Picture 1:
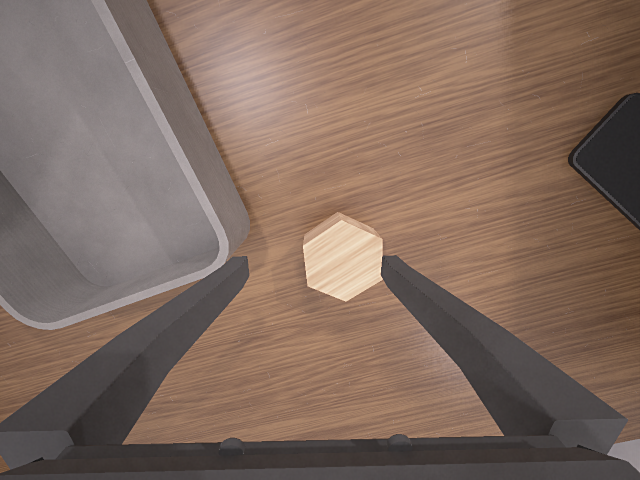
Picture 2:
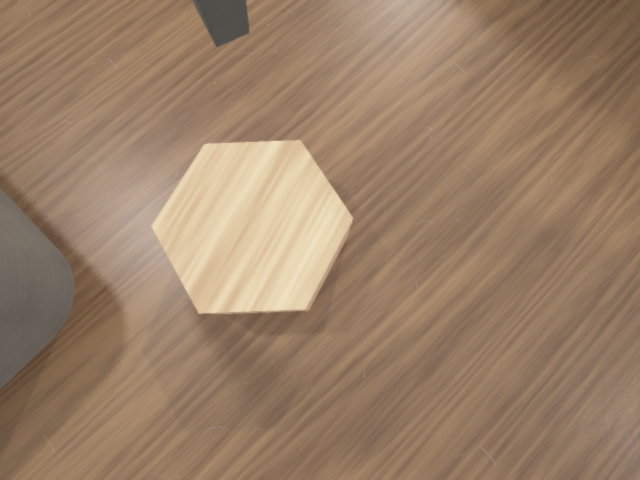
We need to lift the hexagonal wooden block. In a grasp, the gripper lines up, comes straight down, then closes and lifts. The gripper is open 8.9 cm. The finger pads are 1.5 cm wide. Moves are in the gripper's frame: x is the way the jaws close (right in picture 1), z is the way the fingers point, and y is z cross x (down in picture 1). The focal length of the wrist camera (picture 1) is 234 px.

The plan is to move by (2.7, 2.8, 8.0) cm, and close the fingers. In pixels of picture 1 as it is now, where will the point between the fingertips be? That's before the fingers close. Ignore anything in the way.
(341, 257)

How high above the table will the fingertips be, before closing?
2.8 cm

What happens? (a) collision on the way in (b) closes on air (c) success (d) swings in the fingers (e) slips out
c
